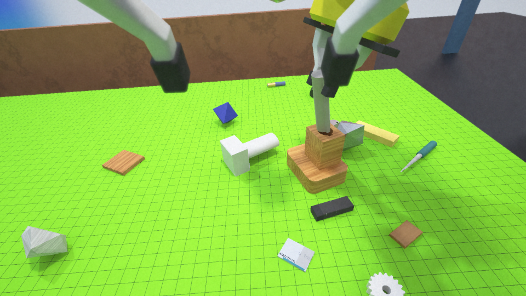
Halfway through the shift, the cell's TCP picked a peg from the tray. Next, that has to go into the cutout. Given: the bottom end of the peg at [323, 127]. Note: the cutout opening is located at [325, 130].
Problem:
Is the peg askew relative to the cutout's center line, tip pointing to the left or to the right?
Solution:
right
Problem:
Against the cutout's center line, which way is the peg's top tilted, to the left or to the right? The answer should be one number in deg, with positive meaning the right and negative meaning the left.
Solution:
-8
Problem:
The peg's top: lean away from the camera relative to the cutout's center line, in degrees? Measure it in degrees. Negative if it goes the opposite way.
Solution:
-8
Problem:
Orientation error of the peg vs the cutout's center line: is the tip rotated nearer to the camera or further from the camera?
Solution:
further
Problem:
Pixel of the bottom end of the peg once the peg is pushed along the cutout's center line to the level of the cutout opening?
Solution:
[323, 129]
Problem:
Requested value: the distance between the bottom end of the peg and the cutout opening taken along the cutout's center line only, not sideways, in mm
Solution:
3.1
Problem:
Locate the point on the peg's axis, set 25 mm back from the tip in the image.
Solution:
[322, 112]
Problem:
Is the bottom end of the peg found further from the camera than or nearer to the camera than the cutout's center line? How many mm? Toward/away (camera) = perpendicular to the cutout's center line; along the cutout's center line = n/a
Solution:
Unclear from this view: somewhere between 0.0 mm and 10.0 mm further. A closer look or another angle would help.
